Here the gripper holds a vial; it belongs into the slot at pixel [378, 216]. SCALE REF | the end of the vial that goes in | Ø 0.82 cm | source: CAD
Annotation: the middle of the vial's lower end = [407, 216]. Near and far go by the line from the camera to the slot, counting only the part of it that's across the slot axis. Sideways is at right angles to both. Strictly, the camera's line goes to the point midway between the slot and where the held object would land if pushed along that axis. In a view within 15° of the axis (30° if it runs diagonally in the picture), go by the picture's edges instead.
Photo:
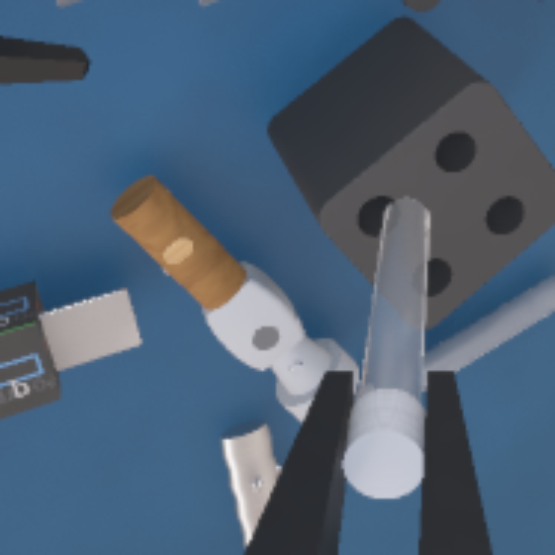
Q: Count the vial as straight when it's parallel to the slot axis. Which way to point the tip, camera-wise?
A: Toward the camera.
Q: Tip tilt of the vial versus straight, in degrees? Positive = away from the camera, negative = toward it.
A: +12°
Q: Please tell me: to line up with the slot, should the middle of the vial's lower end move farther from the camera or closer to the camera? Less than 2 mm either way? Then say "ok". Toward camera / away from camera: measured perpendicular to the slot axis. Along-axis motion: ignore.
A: Farther
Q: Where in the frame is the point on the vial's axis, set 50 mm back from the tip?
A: [391, 390]
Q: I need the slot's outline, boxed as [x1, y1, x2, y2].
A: [357, 196, 400, 236]
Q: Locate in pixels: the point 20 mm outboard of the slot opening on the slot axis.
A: [413, 265]
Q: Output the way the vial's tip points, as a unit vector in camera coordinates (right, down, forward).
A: [0.00, -0.32, 0.95]
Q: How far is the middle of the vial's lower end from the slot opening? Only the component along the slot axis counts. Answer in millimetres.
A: 18 mm
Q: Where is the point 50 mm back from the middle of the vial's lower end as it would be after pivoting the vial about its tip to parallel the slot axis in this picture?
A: [529, 379]
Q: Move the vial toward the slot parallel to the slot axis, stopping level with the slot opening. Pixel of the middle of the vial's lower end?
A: [375, 174]
